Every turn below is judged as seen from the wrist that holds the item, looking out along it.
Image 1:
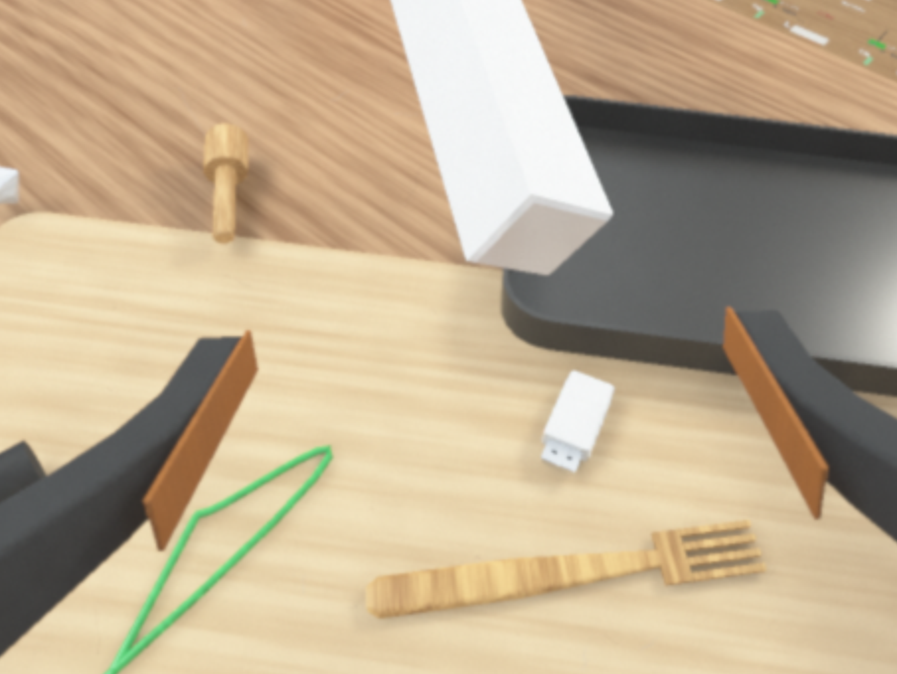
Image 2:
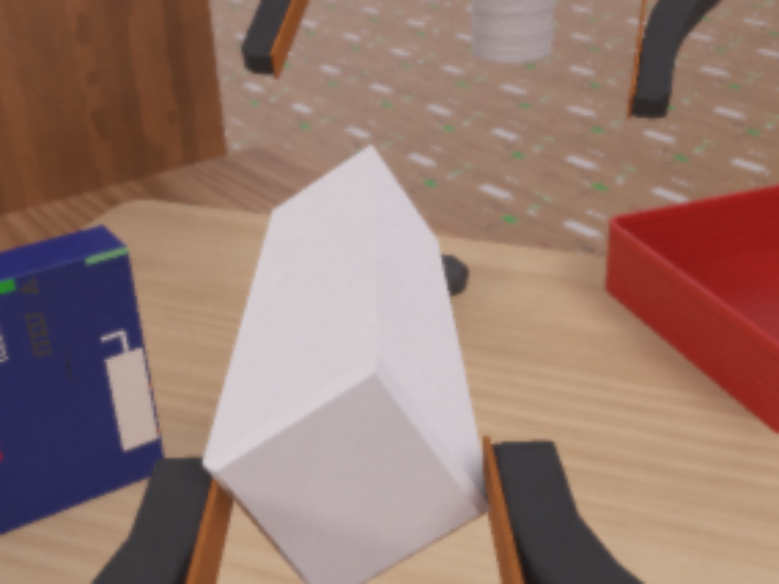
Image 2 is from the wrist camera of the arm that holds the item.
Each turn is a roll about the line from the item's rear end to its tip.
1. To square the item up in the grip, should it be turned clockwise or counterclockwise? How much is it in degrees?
31° clockwise
